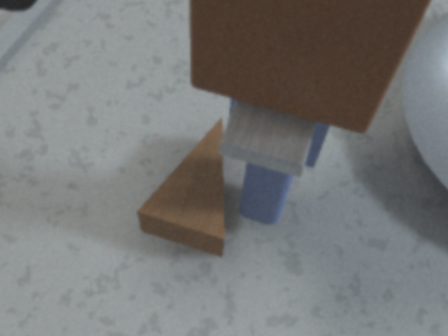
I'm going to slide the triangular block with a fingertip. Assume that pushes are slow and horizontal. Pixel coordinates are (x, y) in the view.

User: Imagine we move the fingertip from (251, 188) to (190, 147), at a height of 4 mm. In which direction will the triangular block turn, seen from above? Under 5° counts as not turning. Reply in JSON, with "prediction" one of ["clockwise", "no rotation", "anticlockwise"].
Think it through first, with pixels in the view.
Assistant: In the view, it goes mostly left.
The center of mass is at (195, 197). Projected to the push's height, it's at (195, 204).
The push's line passes above the center of mass.
Pushing left, above the center of mass, turns it counterclockwise.
Answer: {"prediction": "anticlockwise"}
